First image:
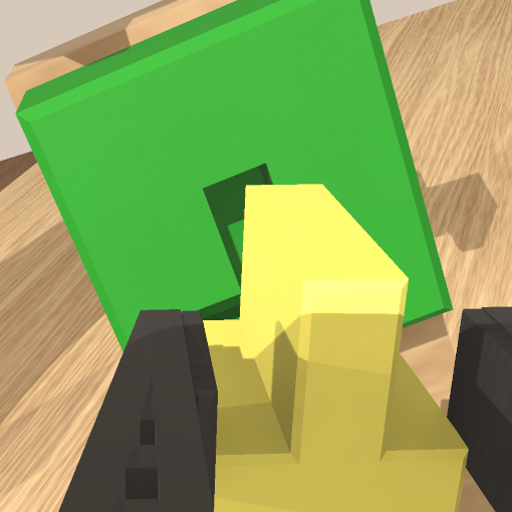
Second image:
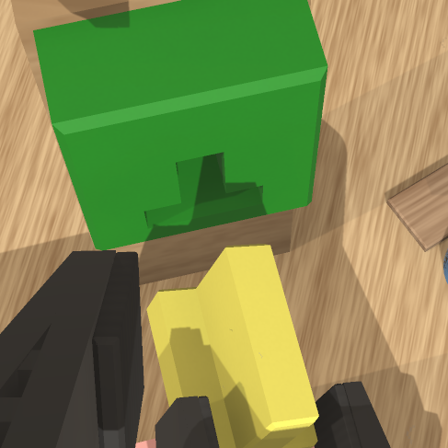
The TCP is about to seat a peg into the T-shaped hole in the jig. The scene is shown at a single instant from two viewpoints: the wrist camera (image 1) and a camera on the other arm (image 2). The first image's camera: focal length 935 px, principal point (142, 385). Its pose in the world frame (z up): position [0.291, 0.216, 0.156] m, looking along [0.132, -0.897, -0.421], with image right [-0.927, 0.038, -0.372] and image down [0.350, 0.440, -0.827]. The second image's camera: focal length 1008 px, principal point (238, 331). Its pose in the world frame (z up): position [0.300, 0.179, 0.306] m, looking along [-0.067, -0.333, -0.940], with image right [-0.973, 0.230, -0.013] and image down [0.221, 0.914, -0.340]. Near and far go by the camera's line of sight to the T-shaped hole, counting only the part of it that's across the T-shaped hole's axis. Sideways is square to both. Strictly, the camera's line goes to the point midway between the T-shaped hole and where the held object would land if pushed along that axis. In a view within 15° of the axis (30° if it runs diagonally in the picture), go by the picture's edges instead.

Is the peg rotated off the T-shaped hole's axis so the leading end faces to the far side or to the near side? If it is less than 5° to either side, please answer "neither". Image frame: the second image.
neither

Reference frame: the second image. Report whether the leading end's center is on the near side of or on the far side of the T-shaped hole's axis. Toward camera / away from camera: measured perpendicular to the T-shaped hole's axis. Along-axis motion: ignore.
near side

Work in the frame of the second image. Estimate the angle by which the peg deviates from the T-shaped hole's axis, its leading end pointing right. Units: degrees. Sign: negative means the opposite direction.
-1

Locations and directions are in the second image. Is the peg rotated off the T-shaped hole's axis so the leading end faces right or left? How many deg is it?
1° left

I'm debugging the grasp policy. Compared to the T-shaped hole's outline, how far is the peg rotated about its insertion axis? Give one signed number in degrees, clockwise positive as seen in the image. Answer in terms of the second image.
22°

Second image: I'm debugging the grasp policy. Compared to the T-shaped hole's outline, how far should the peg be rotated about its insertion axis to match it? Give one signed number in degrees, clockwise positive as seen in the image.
-22°

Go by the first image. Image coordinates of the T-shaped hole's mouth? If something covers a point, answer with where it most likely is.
(262, 255)

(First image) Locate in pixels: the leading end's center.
(276, 282)

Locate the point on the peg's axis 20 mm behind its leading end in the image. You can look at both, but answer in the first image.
(306, 338)

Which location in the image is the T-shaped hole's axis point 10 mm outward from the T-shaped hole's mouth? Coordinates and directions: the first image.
(272, 275)

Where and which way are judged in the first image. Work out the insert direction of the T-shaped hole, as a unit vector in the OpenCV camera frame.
[-0.04, -0.44, 0.90]

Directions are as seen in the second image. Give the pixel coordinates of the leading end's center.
(224, 273)

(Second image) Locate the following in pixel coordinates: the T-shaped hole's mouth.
(202, 188)

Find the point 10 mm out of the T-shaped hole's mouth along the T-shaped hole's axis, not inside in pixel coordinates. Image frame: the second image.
(212, 227)

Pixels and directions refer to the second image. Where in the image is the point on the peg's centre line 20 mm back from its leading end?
(246, 358)

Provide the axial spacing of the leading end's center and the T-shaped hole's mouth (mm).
23.3

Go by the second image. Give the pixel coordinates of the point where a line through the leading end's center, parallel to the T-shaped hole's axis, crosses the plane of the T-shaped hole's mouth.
(200, 179)

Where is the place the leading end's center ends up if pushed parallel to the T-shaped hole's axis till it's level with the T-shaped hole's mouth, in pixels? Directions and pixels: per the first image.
(252, 233)
